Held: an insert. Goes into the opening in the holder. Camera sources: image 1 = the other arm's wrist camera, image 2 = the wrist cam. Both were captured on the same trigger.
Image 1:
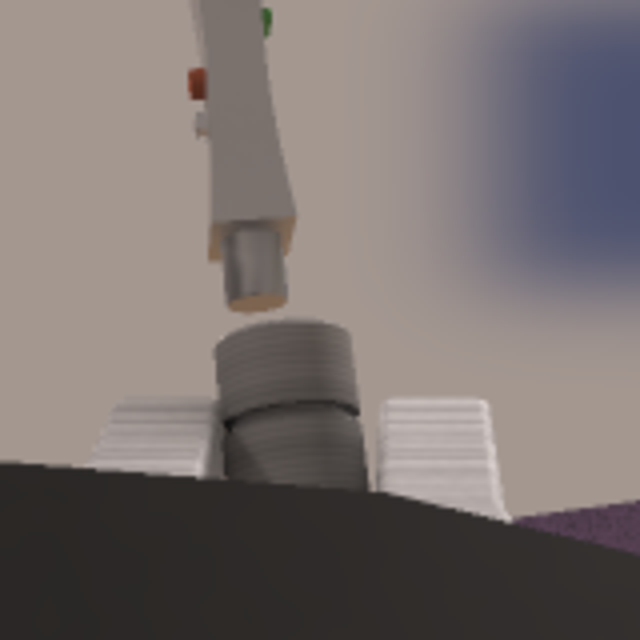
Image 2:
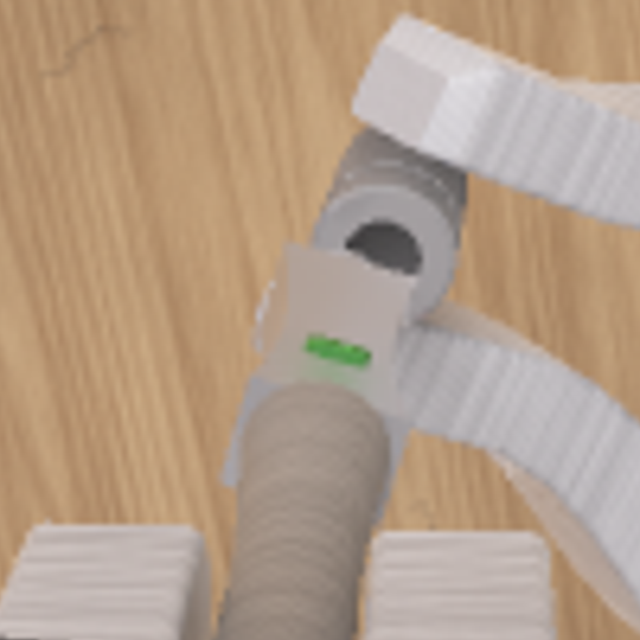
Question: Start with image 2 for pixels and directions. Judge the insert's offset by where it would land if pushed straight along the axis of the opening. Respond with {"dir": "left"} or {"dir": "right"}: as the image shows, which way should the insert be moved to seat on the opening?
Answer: {"dir": "right"}
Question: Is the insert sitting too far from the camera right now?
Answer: Yes
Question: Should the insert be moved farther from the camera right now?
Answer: No
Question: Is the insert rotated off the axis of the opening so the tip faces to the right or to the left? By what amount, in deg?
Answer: Left, 2°
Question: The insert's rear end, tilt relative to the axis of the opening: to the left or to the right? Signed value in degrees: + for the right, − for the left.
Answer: 2
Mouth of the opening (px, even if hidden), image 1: (282, 339)
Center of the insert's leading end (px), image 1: (257, 304)
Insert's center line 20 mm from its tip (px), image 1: (232, 60)
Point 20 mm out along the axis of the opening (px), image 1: (256, 93)
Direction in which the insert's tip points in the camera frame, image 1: [0.13, 0.93, -0.35]
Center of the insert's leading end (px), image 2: (342, 282)
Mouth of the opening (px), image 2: (382, 258)
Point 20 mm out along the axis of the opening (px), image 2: (359, 344)
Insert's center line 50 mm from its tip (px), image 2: (294, 584)
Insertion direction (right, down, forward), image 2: [0.02, -0.25, 0.97]
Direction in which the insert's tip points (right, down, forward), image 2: [-0.02, -0.27, 0.96]
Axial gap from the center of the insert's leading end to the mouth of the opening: 4 mm
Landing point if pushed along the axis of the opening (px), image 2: (346, 268)
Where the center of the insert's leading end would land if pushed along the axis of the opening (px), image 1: (262, 350)
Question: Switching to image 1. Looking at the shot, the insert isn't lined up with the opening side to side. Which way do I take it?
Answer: Right
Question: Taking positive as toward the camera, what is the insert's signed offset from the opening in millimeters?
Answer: -2 mm
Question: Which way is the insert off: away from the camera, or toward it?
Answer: away
